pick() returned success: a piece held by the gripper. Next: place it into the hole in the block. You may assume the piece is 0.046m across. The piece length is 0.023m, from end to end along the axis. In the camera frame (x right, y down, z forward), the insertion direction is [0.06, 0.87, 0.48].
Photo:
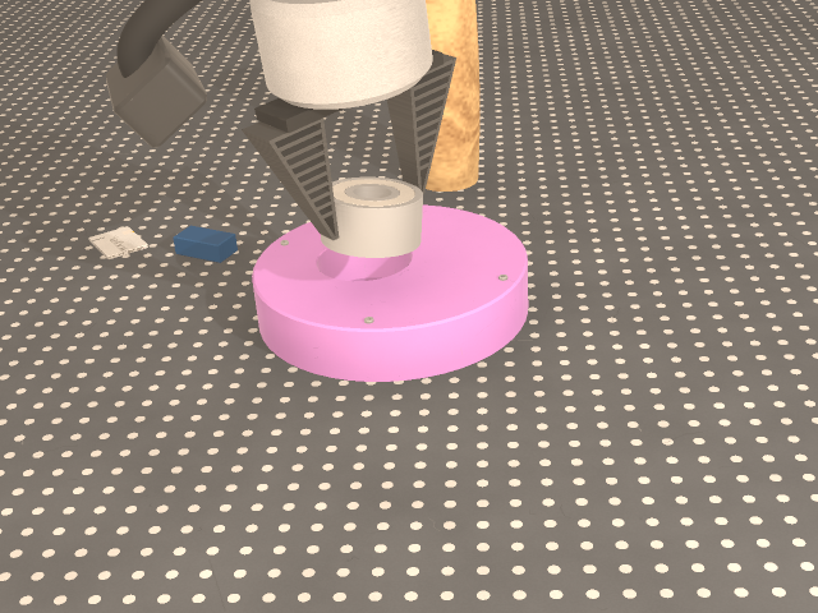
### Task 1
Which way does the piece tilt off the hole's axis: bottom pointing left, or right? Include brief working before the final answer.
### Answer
Bottom at (371, 239)
20 mm back along its center line: (372, 198)
If it were straight, that would be at (367, 199)
The difference has a component of 4.8 px right
At about 2.21 px/mm, that's 4.8 / 2.21 = 2.2 mm
Its top leans asin(2.2 / 20) = 6° that way, so its bottom points left
Answer: left
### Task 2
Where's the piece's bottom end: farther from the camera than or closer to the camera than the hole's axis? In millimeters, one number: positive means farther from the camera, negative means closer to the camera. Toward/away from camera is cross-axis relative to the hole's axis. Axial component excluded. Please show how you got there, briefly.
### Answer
Bottom at (371, 239), hole at (364, 258)
Gap along the axis ≈ 24.4 mm
Pushed straight in, it lands at (375, 286)
Its miss has a component of 28.8 px closer to the camera
Scale that way ≈ 0.95 px/mm
Offset = 28.8 / 0.95 = 30.3 mm
Answer: -30.3
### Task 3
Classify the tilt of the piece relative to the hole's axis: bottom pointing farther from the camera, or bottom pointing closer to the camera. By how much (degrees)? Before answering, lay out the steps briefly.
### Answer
If it were straight, the piece would be seen about 64° from end-on
It's seen about 70° from end-on
Its top leans 70 - 64 = 6° farther from the camera, so its bottom points closer to the camera
Answer: 6° closer
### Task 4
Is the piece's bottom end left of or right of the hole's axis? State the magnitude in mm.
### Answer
4.0 mm right
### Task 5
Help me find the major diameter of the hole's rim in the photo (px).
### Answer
95
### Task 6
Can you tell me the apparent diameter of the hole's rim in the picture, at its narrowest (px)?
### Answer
42
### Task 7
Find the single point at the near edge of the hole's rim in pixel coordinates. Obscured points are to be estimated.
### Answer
(365, 280)
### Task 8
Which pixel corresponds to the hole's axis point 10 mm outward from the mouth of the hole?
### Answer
(362, 240)
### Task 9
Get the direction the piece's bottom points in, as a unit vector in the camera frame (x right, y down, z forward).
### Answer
[-0.04, 0.92, 0.40]
